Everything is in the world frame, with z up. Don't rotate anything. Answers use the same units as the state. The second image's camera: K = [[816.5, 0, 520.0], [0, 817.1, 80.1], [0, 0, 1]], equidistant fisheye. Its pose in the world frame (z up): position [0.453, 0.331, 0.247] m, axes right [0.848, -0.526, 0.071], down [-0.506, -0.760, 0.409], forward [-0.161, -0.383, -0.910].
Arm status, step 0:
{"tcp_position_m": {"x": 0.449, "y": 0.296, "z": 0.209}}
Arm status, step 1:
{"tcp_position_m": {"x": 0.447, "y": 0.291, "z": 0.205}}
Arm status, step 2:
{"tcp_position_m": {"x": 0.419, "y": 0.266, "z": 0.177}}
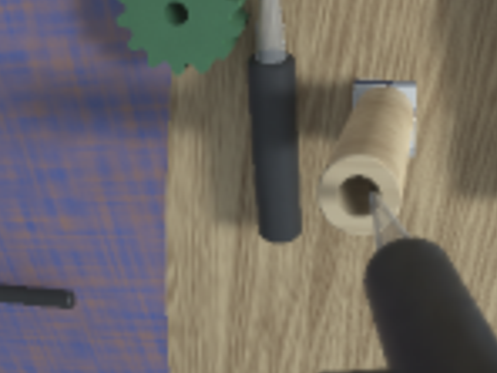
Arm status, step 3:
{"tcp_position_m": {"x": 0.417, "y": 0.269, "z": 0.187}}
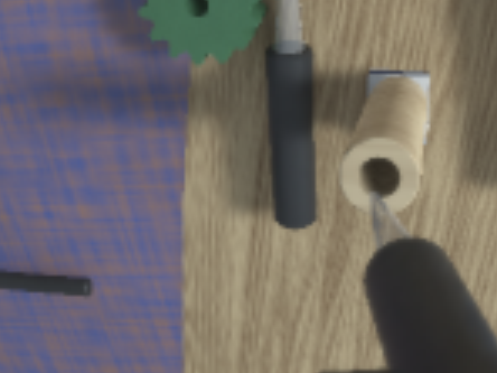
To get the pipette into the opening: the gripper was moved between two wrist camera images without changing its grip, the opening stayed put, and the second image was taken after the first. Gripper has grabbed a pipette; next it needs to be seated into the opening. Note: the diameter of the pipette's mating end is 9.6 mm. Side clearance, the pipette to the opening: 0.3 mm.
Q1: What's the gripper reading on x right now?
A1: 0.417
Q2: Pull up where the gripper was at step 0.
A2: {"x": 0.449, "y": 0.296, "z": 0.209}
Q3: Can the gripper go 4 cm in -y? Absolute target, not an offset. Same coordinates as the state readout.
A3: {"x": 0.417, "y": 0.229, "z": 0.187}
